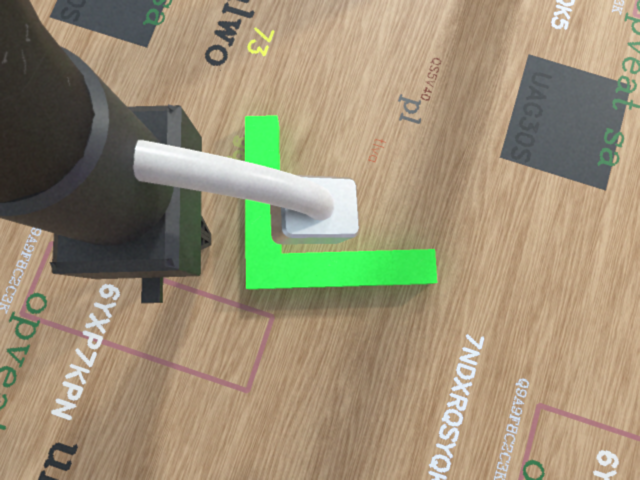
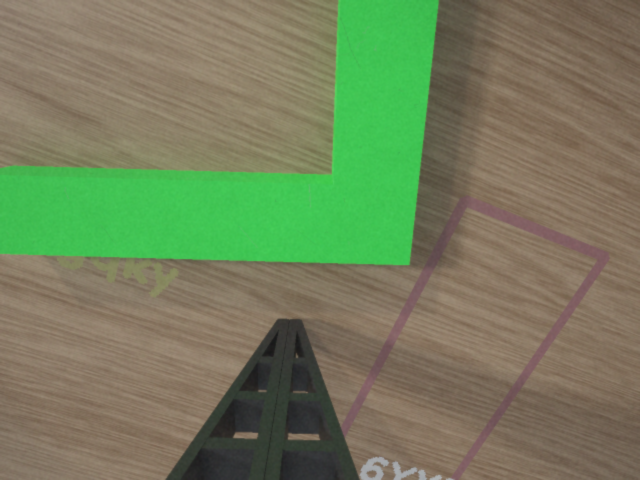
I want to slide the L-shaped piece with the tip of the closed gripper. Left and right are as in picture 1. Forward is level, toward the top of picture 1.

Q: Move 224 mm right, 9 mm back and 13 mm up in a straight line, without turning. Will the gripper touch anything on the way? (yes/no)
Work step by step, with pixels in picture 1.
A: Path of the gripper's tip: (205, 239) to (500, 249)
Height above the table: 4 mm to 17 mm
After 28 mm, a finger hits the L-shaped piece at (245, 242).
Answer: yes
